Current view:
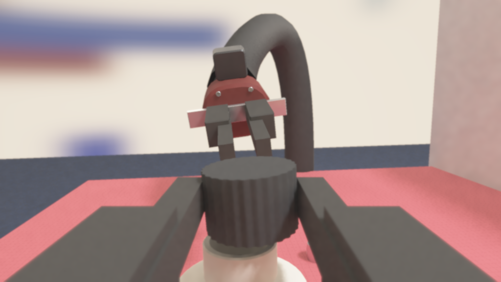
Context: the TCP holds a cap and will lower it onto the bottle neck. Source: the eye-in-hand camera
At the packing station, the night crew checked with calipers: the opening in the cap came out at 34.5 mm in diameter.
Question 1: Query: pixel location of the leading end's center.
(252,225)

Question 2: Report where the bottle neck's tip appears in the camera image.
(239,239)

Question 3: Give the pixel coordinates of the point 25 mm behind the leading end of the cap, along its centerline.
(248,170)

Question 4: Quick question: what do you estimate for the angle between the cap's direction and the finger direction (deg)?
90°

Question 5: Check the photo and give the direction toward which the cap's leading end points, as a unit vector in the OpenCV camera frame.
[0.07, 0.98, 0.16]

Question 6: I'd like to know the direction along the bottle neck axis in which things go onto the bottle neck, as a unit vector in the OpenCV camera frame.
[0.02, 0.99, 0.16]

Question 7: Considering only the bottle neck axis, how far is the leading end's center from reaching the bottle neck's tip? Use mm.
7 mm

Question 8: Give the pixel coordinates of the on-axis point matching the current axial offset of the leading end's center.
(239,225)

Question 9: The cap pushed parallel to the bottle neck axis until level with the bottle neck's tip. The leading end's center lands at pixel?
(252,239)
